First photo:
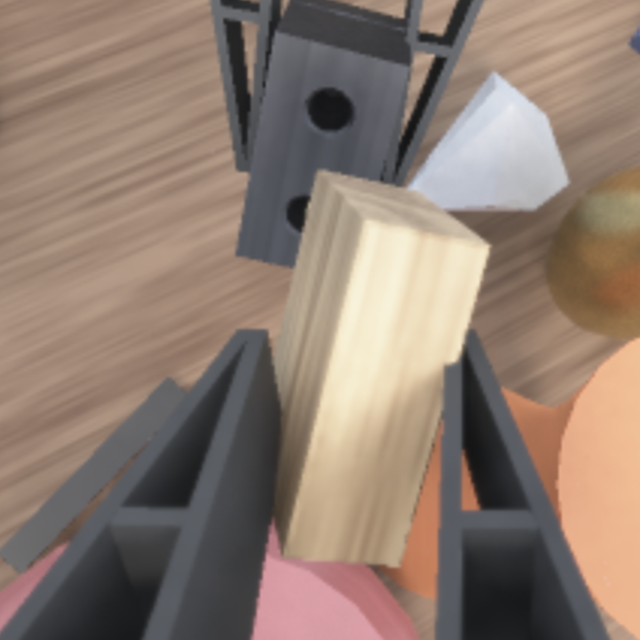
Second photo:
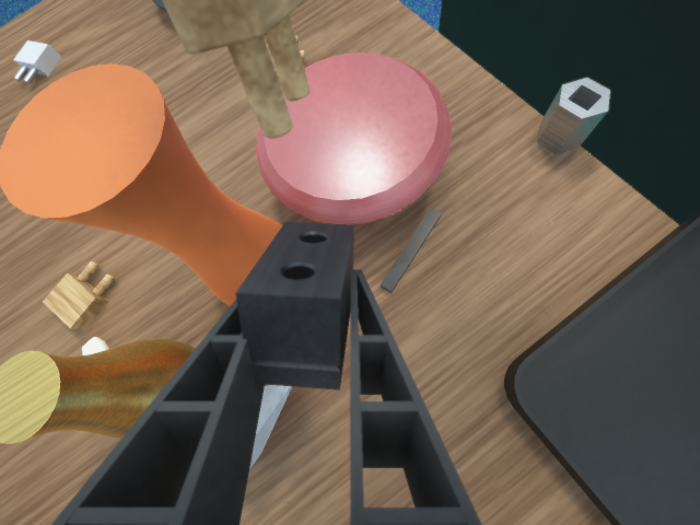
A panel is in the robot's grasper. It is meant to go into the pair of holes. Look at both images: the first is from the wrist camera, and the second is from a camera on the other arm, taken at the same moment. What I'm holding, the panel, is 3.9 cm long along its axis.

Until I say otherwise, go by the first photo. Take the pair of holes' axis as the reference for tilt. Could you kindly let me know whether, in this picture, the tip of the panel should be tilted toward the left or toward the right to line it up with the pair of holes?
The tip should be tilted toward the right.

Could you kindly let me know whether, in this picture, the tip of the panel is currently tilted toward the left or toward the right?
The tip is tilted toward the left.

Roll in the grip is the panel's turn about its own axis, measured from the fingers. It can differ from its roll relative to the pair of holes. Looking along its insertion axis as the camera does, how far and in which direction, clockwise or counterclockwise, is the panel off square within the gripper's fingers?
It's 16° clockwise off square in the fingers.

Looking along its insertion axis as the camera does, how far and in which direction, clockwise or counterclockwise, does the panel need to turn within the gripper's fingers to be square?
It needs to turn 16° counterclockwise in the fingers.

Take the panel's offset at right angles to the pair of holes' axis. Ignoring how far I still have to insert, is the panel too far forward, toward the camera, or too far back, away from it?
It's too far back.

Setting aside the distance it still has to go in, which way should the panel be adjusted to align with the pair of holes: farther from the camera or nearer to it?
Nearer

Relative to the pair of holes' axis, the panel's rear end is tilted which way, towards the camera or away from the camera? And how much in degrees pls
17° towards
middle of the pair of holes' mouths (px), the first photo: (317, 166)
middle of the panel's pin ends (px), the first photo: (312, 280)
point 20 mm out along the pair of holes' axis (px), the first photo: (302, 230)
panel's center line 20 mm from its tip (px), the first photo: (343, 334)
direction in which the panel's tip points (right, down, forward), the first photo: [-0.28, -0.31, 0.91]
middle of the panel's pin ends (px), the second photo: (289, 113)
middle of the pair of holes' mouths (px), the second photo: (306, 252)
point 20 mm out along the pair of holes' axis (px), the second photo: (302, 161)
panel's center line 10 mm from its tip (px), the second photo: (270, 55)
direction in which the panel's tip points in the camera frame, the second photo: [0.21, 0.71, 0.68]
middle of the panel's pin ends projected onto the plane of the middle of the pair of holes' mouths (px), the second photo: (297, 248)
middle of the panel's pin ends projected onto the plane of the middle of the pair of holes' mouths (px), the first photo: (331, 181)

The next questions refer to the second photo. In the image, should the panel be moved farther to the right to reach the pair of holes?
Yes

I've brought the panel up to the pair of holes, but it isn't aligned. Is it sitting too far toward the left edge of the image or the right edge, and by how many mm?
The left edge, 2.1 mm

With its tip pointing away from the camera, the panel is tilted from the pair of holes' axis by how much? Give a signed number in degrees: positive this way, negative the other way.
+14

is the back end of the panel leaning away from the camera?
no

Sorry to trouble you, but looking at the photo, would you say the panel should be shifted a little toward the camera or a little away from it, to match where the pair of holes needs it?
toward

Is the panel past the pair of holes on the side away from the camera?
Yes
